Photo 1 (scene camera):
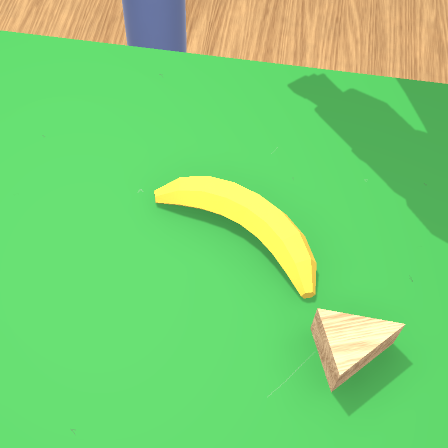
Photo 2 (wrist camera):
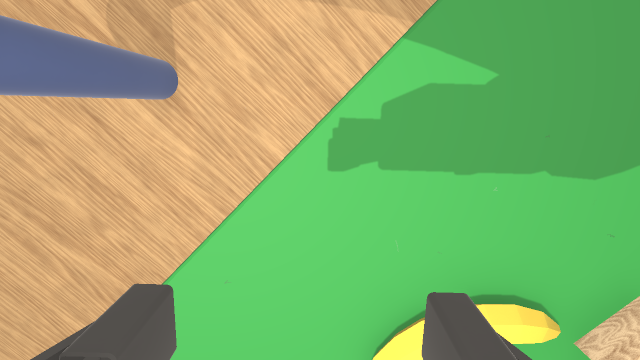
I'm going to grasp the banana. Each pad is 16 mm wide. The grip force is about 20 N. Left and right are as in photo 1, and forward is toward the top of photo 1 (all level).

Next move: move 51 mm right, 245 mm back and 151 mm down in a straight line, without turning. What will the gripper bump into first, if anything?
The triangular block
